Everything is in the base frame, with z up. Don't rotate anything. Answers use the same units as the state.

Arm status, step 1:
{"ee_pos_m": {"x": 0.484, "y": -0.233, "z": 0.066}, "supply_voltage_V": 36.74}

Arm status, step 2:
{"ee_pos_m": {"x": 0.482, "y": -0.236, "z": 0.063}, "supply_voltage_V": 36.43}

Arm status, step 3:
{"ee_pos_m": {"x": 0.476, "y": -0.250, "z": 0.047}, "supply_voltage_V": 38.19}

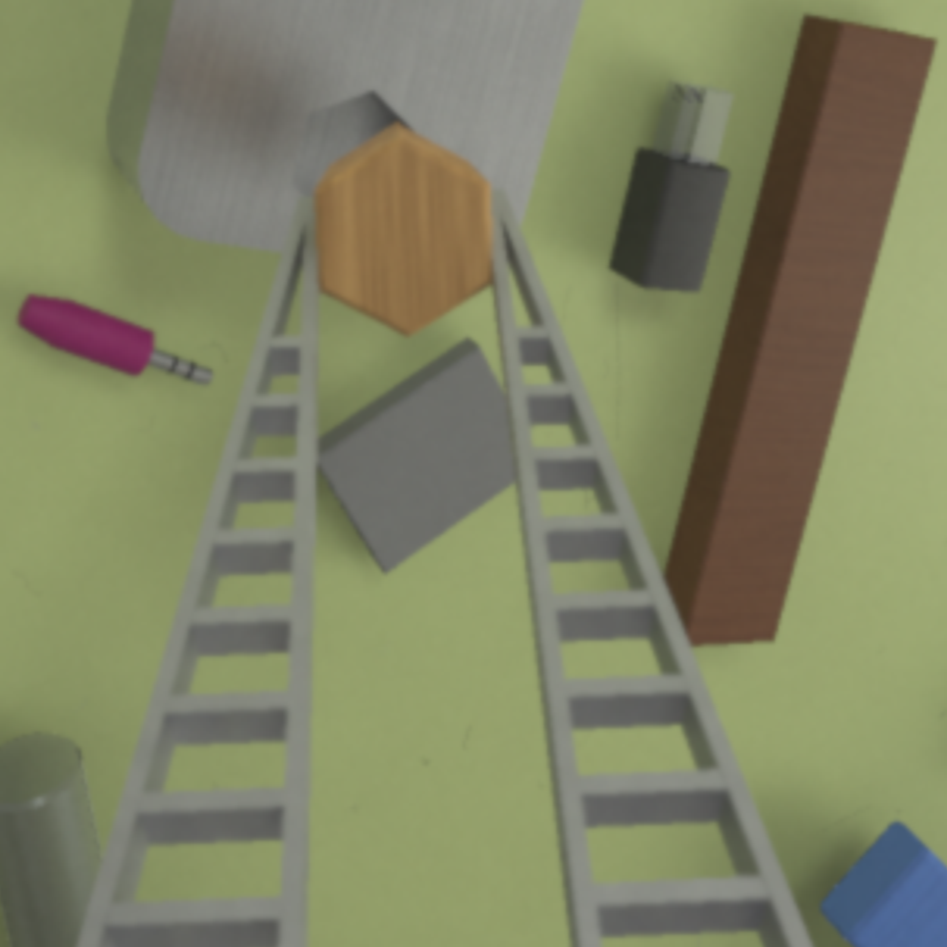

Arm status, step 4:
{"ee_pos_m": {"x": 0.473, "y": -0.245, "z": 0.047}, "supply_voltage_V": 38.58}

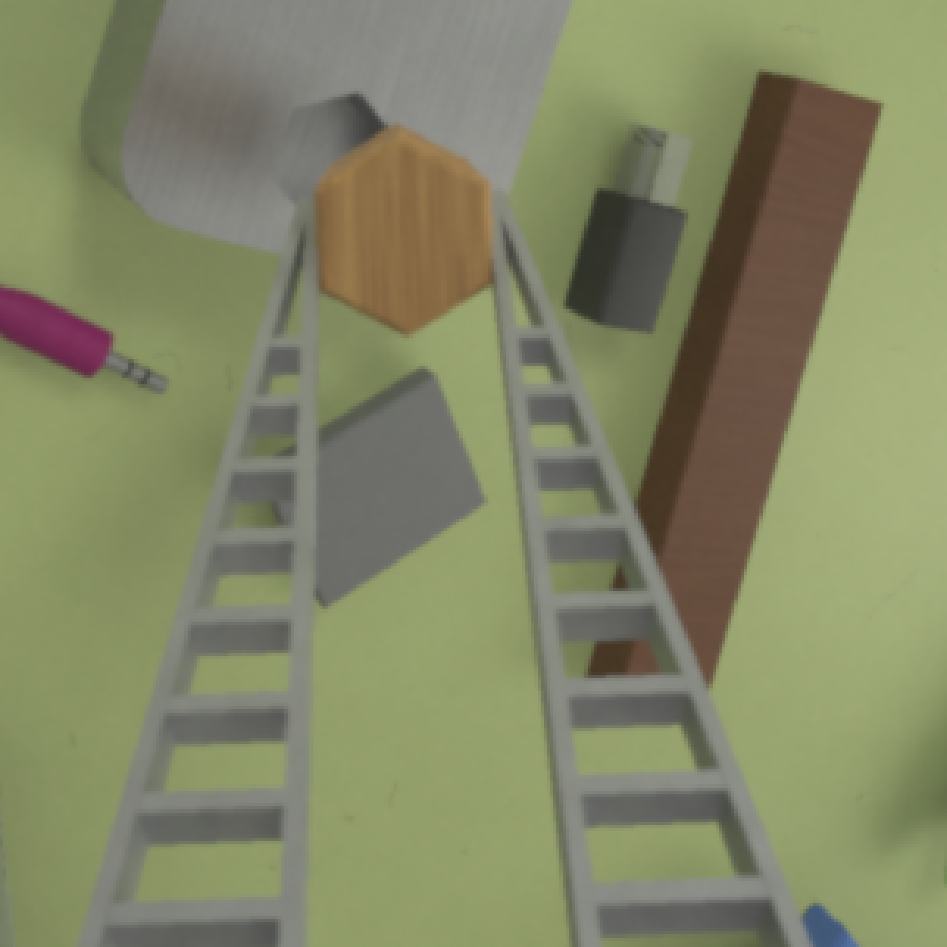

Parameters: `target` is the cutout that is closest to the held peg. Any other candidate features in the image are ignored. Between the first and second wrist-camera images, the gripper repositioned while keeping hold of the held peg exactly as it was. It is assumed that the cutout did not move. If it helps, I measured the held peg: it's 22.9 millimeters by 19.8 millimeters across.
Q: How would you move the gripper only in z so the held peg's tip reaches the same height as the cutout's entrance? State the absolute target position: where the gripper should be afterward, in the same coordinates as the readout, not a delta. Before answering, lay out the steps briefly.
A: Now at {"x": 0.473, "y": -0.245, "z": 0.047}
Move by {"x": 0.000, "y": 0.000, "z": -0.029}
x: 0.473 + 0.000 = 0.473
y: -0.245 + 0.000 = -0.245
z: 0.047 - 0.029 = 0.018
So: {"x": 0.473, "y": -0.245, "z": 0.018}
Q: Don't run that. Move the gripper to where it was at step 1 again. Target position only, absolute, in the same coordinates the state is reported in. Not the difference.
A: {"x": 0.484, "y": -0.233, "z": 0.066}
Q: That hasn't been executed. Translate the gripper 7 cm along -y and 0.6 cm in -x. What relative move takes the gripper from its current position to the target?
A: {"x": -0.006, "y": -0.070, "z": 0.000}
